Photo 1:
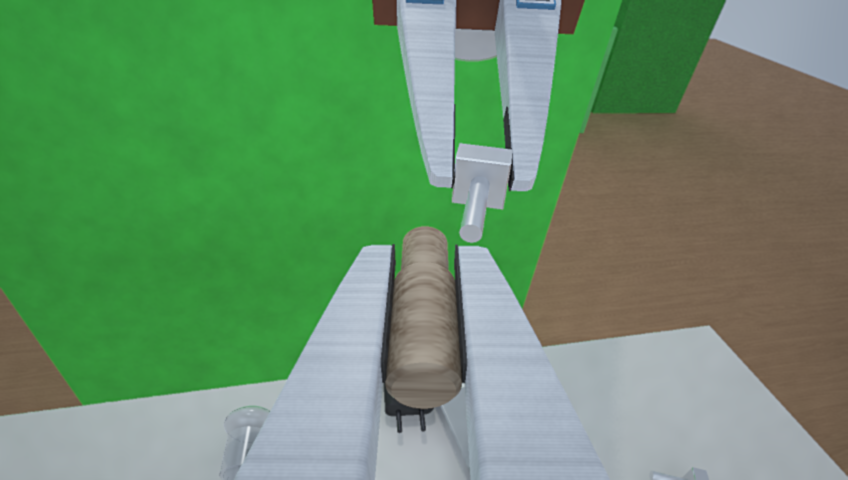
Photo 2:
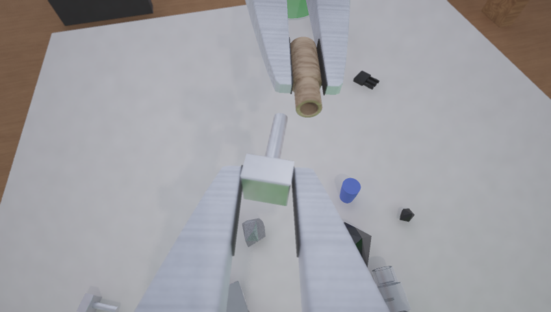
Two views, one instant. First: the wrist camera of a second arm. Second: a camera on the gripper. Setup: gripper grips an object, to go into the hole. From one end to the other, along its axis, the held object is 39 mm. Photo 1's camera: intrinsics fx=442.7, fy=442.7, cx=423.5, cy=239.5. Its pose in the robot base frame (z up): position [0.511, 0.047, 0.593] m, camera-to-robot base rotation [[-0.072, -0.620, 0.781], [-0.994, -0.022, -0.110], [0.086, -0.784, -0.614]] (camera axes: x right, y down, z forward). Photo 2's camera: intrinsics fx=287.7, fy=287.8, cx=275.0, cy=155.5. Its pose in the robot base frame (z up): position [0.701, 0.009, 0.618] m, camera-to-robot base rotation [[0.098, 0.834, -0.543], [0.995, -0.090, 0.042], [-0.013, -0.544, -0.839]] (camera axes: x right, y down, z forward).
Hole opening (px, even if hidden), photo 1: (425, 243)
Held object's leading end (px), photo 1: (470, 233)
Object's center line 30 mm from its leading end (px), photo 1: (480, 182)
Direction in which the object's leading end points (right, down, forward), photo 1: [-0.19, 0.61, -0.77]
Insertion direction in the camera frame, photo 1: [-0.01, 0.63, -0.78]
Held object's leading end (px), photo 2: (280, 117)
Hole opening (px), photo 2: (309, 109)
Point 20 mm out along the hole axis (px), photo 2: (312, 143)
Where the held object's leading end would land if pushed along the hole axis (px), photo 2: (280, 109)
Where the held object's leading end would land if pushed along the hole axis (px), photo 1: (472, 245)
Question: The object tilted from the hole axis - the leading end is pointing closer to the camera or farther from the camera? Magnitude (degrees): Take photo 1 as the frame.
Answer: Closer, 1 degree
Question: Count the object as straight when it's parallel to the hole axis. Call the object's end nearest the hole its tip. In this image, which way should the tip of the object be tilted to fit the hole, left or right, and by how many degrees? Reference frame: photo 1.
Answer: Right, 11 degrees
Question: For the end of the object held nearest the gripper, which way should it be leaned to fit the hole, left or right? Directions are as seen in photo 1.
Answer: left
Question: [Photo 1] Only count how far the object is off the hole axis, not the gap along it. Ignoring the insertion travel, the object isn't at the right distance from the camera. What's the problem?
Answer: It's too far from the camera.
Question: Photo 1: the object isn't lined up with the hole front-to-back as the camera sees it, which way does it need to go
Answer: forward, toward the camera
